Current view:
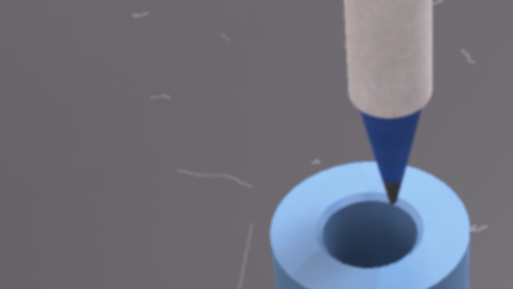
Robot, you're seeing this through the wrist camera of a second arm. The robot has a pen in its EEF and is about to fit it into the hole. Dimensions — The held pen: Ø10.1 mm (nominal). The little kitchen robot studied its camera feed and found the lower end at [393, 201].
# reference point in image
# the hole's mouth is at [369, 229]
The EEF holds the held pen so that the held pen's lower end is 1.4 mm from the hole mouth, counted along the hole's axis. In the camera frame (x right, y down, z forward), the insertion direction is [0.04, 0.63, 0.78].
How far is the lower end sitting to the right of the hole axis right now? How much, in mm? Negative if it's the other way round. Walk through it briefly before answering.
Lower end at [393, 201], hole at [369, 229]
Gap along the axis ≈ 1.4 mm
Pushed straight in, it lands at [393, 209]
Its miss has a component of 24.2 px to the right
Scale that way ≈ 7.7 px/mm
Offset = 24.2 / 7.7 = 3.1 mm
Answer: +3.1
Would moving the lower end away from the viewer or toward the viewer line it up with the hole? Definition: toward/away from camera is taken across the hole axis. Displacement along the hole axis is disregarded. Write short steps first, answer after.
Lower end at [393, 201], hole at [369, 229]
Gap along the axis ≈ 1.4 mm
Pushed straight in, it lands at [393, 209]
Its miss has a component of 19.4 px away from the viewer
Scale that way ≈ 5.4 px/mm
Offset = 19.4 / 5.4 = 3.6 mm
Answer: toward
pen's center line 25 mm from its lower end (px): [389, 45]
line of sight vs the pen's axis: 47 degrees
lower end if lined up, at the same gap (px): [369, 221]
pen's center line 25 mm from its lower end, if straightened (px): [389, 45]
